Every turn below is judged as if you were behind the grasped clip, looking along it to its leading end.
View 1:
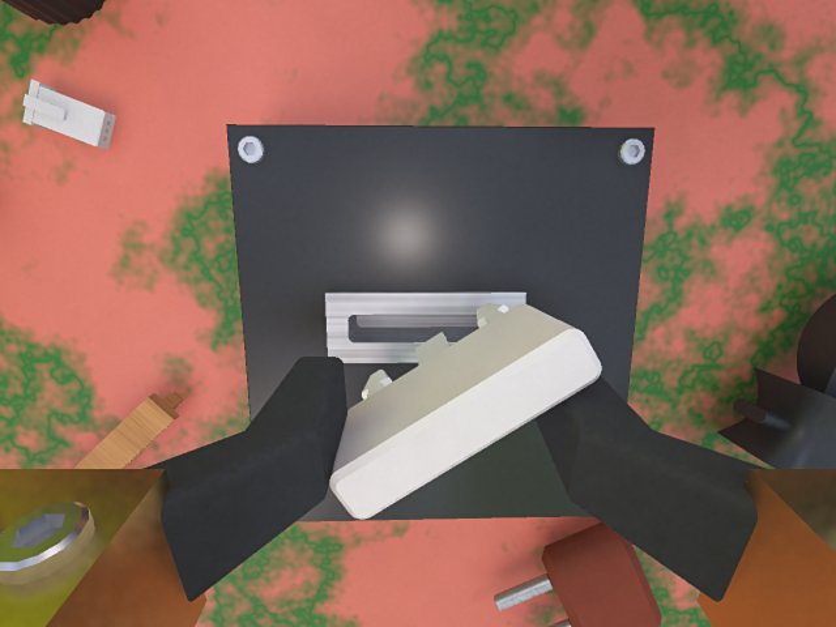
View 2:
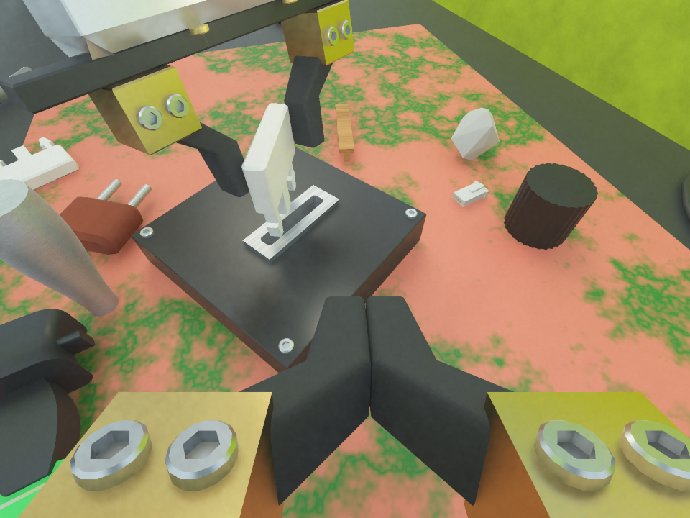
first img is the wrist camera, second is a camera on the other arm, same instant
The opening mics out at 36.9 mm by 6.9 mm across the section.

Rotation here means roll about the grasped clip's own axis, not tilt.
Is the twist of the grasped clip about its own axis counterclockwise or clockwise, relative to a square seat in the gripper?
counterclockwise

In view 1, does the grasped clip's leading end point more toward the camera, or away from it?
away
